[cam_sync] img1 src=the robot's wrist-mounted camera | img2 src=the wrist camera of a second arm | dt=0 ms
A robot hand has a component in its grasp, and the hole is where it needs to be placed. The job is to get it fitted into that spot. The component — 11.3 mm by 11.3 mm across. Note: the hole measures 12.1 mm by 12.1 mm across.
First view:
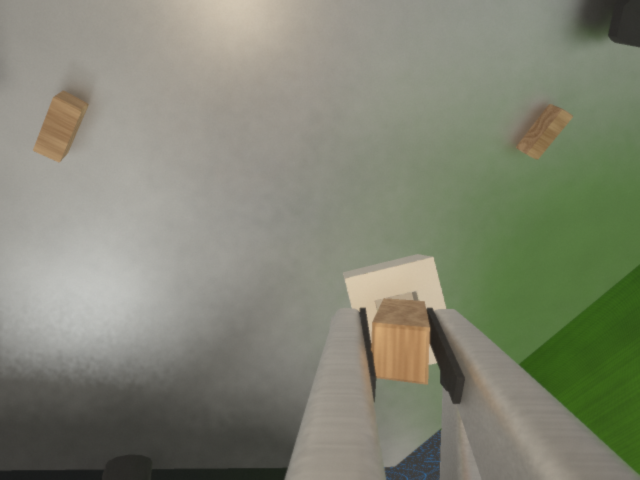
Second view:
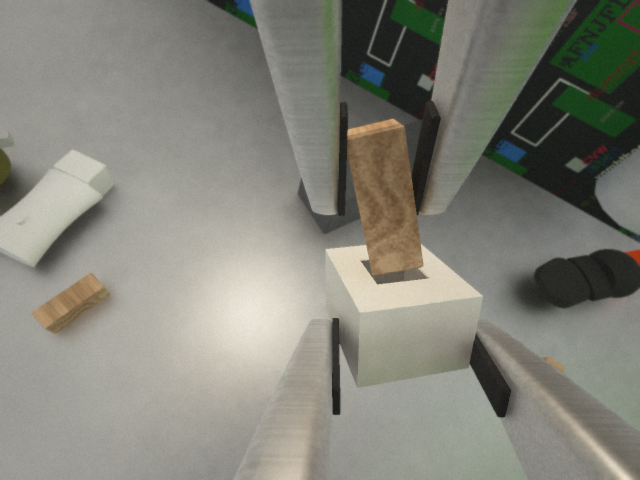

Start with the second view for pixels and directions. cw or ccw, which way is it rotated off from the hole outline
cw

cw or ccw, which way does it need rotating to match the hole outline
ccw

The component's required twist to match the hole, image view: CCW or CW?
CCW

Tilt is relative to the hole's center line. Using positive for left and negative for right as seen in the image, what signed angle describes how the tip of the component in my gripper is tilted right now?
-12°

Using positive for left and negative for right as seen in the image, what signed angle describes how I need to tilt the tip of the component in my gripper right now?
12°
